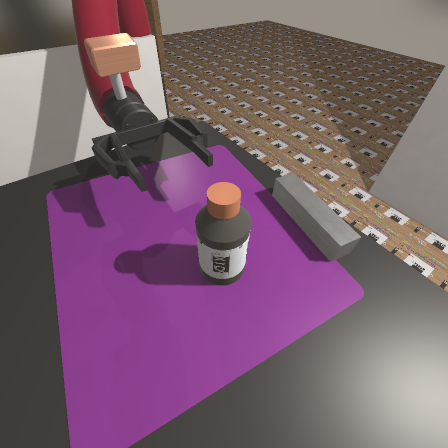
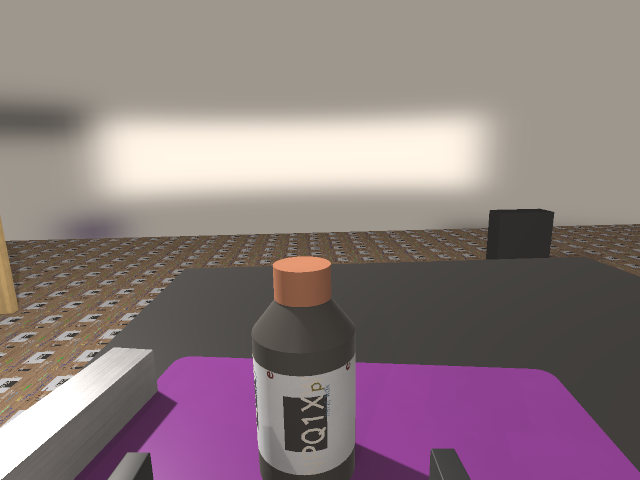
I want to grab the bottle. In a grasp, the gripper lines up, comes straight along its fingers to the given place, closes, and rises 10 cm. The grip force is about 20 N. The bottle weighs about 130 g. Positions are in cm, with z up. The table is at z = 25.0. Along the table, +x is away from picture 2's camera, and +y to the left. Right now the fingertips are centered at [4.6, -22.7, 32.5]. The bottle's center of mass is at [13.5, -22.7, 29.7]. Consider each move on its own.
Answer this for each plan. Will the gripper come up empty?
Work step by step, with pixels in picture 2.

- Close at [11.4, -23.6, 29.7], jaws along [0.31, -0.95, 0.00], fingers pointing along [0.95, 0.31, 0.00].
Open fingertips: [240, 426] and [398, 391]
Their height above the table: 4.7 cm
Way in: clear.
The fingers overlap it by 0.3 cm from their tips.
They only catch its edge, so the first finger pushes it aside.
Answer: Yes

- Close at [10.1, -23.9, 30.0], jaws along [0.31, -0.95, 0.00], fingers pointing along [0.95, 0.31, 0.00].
Open fingertips: [239, 442] and [409, 402]
Their height above the table: 5.0 cm
Way in: clear.
Between the pads: nothing. They close 1.1 cm short of it.
Answer: Yes
